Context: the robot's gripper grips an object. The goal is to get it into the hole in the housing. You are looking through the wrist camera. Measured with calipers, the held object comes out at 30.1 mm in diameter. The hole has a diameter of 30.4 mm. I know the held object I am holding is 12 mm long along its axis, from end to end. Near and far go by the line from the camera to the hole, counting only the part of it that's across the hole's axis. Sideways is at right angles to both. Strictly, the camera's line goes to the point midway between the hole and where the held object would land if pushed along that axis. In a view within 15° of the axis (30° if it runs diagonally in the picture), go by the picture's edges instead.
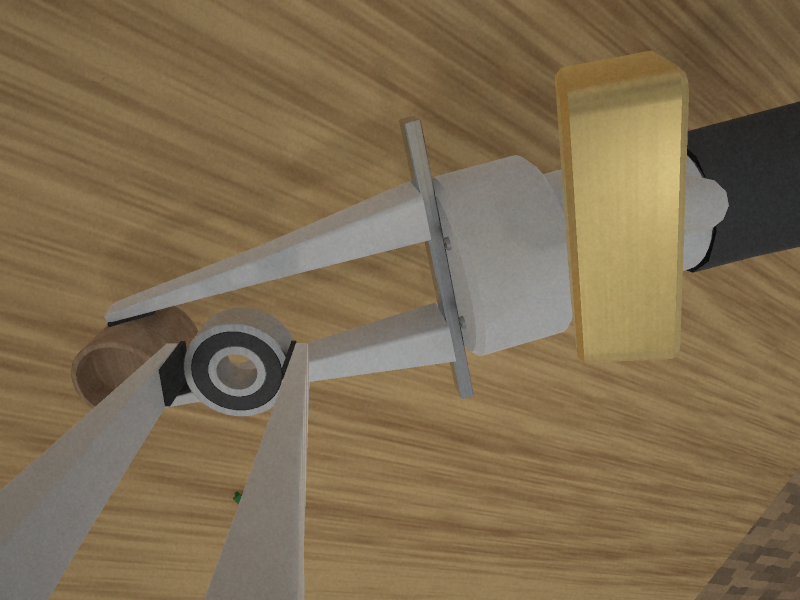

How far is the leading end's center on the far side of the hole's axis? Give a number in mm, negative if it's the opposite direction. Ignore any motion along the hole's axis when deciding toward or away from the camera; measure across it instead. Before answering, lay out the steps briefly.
Leading end at (246, 353), hole at (119, 384)
Gap along the axis ≈ 19.9 mm
Pushed straight in, it lands at (262, 321)
Its miss has a component of 125.7 px toward the camera
Scale that way ≈ 2.38 px/mm
Offset = 125.7 / 2.38 = 52.8 mm
=> -52.8
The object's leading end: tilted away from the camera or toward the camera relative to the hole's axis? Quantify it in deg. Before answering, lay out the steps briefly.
If it were straight, the object would be seen about 35° from end-on
It's seen about 31° from end-on
Its tail end leans 35 - 31 = 4° toward the camera, so its leading end points away from the camera
=> away, 4°
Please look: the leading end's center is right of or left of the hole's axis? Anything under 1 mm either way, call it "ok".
right
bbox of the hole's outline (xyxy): [76, 347, 162, 418]
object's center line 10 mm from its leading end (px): (238, 369)
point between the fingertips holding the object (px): (240, 357)
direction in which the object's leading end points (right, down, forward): [-0.03, -0.38, 0.93]
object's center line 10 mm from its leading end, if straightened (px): (237, 371)
